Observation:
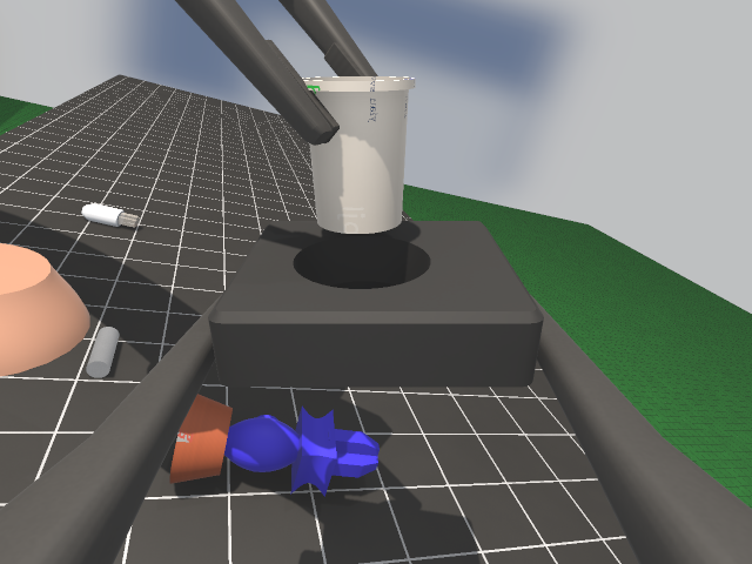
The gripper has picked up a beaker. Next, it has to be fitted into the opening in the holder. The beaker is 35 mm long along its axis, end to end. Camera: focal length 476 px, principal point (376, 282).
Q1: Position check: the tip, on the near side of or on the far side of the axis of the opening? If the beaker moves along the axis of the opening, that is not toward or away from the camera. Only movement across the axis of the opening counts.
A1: far side
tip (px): (359, 219)
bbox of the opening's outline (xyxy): [293, 236, 430, 288]
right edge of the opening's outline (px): (430, 258)
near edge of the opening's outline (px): (362, 289)
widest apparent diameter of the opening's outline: 138 px
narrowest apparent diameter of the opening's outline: 53 px
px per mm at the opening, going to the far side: 1.6
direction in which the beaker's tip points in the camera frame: [0.00, 0.90, 0.43]
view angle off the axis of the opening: 67.5°
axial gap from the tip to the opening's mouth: 5.6 mm
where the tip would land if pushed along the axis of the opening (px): (359, 239)
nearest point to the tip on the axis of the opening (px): (361, 237)
